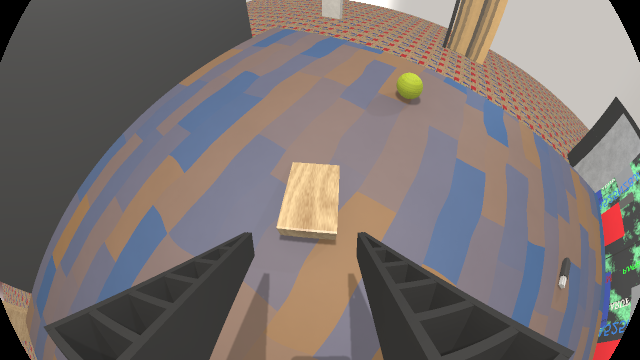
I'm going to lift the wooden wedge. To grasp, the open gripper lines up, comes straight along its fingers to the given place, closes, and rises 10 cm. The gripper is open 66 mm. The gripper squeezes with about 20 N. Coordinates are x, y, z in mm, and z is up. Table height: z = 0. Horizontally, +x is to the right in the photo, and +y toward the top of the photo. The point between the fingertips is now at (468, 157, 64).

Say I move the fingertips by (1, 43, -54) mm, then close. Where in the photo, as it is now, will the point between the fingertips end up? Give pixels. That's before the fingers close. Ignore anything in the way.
(310, 214)

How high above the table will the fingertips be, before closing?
10 mm

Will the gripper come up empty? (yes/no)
no

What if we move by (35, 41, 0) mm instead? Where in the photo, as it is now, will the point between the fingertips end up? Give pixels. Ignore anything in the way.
(356, 188)

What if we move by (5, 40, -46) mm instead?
(314, 214)

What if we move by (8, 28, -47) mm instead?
(318, 226)

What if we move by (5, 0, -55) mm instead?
(314, 259)
